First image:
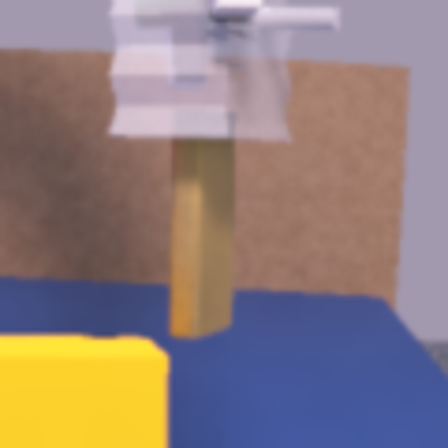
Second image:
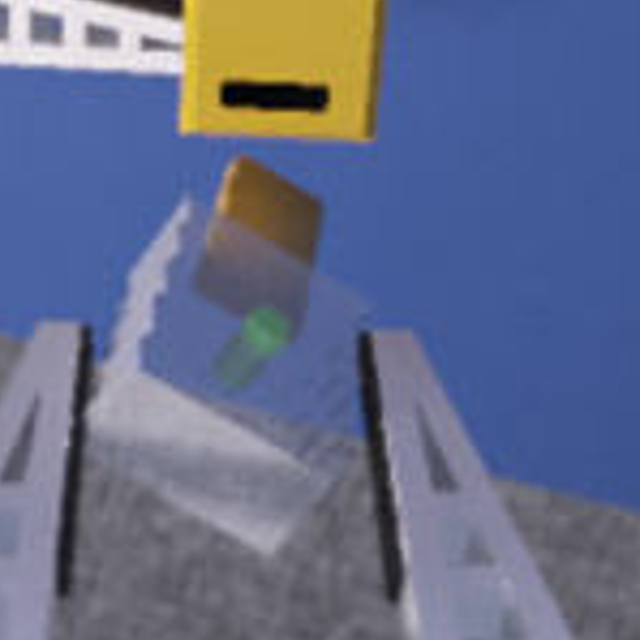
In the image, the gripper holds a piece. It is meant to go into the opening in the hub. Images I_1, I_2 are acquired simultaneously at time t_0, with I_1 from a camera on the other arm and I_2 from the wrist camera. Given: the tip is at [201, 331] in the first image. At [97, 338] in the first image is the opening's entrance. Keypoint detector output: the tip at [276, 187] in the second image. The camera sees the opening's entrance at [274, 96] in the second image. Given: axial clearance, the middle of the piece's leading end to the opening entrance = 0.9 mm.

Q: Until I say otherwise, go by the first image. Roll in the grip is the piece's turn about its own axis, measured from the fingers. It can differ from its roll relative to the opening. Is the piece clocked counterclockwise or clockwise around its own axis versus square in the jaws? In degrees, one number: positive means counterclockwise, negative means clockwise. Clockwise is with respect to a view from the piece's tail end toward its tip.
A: -29

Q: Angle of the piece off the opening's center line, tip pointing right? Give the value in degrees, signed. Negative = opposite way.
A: -1

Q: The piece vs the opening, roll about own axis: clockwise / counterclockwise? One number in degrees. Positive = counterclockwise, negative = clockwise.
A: -29

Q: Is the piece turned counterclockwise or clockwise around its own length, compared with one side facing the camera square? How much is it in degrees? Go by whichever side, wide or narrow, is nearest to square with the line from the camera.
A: 20 deg clockwise

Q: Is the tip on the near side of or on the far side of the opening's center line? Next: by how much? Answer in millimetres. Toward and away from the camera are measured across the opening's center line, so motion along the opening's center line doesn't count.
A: 2.2 mm to the far side

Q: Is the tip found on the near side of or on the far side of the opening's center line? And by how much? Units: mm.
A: 2.2 mm to the far side

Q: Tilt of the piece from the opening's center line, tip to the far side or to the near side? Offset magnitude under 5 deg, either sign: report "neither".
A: Far side

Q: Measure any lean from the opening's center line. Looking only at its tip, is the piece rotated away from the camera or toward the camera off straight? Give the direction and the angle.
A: Away from the camera, 7°
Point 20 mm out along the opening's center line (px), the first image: [98, 158]
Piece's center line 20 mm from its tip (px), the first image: [205, 151]
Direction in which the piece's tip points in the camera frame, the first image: [-0.01, 0.99, 0.15]
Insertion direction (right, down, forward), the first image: [-0.01, 1.00, 0.02]
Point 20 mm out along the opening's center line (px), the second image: [274, 187]
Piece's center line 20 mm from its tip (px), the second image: [253, 282]
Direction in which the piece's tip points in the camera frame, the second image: [0.20, -0.47, 0.86]
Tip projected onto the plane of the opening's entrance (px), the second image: [276, 183]
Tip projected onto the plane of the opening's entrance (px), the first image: [201, 338]

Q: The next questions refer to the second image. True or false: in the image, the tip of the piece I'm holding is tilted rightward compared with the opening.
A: True

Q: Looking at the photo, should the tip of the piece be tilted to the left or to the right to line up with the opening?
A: To the left.

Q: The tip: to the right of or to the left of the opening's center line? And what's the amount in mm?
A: 0.2 mm right

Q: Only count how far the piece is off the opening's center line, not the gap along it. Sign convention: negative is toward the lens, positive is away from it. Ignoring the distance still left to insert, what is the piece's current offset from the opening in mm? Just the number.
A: 11.8

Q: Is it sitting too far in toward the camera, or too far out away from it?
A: Too far out away from it
